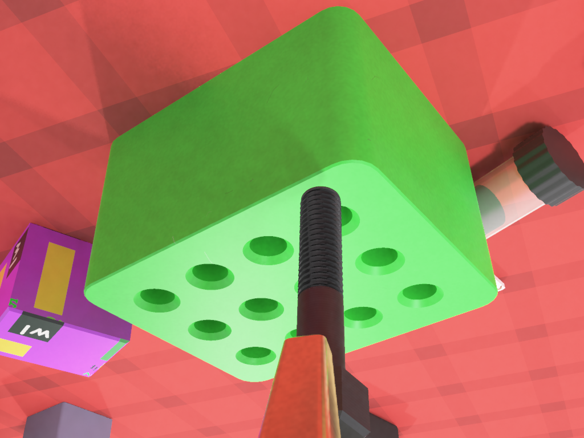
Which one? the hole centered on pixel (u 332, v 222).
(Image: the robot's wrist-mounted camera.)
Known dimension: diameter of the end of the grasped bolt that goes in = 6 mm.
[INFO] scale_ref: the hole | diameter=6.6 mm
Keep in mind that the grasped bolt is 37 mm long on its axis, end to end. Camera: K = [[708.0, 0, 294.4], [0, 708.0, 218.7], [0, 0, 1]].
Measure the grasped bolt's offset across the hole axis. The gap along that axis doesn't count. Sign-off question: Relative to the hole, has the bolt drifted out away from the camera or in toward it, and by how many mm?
In toward the camera, 14.0 mm

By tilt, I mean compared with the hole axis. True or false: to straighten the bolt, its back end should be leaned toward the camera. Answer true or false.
false

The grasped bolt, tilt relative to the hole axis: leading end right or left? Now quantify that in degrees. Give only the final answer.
2 deg right

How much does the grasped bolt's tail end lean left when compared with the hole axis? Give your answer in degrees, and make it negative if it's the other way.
2

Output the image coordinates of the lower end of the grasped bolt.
(320, 200)

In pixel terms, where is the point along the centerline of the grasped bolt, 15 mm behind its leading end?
(320, 279)

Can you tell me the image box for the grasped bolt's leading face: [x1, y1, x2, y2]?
[300, 185, 340, 214]

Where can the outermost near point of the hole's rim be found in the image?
(332, 209)

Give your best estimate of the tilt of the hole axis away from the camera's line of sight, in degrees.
53

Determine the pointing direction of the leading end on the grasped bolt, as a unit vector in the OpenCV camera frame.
[0.03, -0.70, 0.71]

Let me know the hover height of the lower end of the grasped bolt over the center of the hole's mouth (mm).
6.5

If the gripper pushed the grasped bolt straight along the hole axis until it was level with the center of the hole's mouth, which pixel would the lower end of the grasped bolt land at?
(318, 166)

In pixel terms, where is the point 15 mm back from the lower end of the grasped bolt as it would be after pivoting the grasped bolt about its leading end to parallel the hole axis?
(325, 288)
